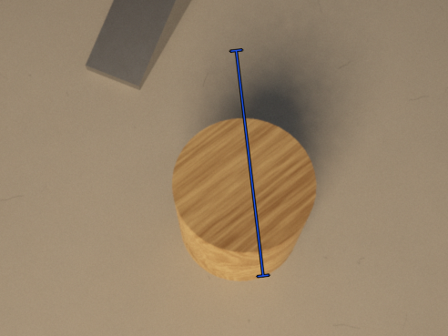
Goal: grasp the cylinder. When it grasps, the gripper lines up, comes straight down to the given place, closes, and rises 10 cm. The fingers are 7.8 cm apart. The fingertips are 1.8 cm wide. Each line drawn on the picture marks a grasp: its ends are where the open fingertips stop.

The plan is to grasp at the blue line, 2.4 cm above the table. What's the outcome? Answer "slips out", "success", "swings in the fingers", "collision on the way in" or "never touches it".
success
